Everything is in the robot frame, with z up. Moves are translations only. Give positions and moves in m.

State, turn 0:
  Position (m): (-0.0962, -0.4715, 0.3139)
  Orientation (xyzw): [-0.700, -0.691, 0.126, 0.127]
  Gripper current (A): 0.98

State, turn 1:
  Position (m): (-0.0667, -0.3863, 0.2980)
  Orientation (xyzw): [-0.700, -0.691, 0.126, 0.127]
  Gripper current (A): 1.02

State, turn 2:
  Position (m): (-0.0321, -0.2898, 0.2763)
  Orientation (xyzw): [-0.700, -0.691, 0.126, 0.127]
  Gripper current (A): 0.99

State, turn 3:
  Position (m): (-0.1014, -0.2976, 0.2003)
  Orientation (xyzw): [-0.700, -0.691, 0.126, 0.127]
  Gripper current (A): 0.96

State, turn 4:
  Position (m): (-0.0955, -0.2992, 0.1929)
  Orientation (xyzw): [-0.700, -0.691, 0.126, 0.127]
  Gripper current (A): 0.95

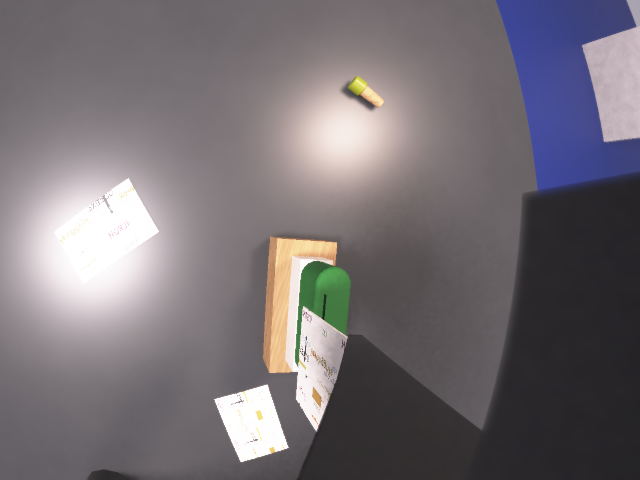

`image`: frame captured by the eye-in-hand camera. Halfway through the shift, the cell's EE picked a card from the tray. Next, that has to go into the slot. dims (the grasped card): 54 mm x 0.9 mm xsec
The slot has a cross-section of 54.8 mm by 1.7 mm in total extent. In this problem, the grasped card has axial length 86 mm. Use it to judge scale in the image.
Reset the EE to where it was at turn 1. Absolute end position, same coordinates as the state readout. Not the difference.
(-0.0667, -0.3863, 0.2980)
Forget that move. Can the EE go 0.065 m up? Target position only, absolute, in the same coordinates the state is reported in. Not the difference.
(-0.0955, -0.2992, 0.2579)
